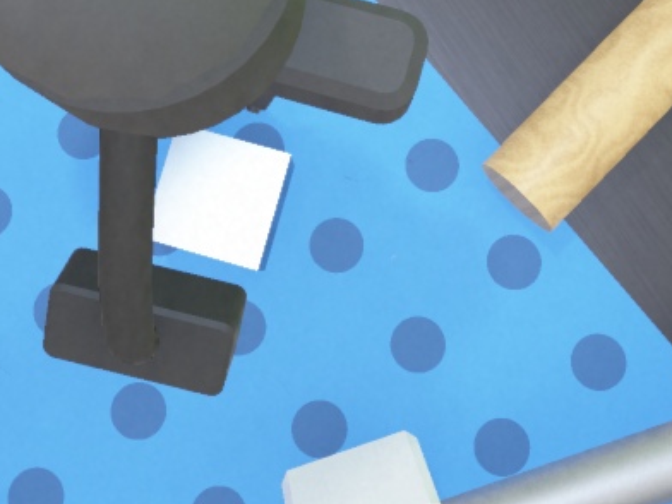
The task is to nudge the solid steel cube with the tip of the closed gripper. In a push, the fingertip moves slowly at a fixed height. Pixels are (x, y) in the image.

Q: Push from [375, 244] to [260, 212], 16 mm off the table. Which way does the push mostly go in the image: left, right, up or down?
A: left

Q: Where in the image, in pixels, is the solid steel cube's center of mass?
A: [222, 199]

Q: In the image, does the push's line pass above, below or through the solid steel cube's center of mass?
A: Through it

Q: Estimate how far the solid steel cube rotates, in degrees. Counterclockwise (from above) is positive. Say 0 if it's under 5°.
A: 0
